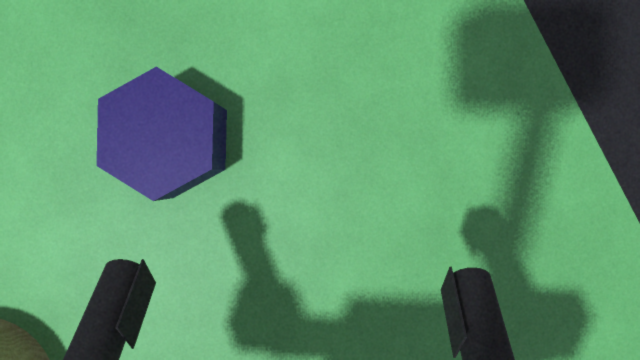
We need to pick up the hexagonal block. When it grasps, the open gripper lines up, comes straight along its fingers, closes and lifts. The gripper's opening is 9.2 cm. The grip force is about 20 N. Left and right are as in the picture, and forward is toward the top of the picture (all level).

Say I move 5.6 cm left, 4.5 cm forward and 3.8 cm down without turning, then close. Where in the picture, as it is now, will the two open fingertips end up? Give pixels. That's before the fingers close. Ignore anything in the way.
[54, 139] and [279, 143]

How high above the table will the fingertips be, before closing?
2.1 cm

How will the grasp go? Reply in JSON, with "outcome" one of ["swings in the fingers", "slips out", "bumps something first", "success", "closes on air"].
{"outcome": "success"}

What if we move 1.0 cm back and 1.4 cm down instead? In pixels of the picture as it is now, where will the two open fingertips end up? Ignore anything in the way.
[167, 291] and [433, 298]

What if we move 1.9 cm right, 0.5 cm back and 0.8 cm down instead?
[216, 280] and [494, 287]

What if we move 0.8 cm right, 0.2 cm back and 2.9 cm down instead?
[202, 259] and [445, 264]

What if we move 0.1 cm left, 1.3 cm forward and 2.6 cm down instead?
[176, 220] and [423, 226]

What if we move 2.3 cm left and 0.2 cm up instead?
[76, 272] and [371, 279]

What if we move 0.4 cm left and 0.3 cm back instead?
[137, 281] and [431, 288]
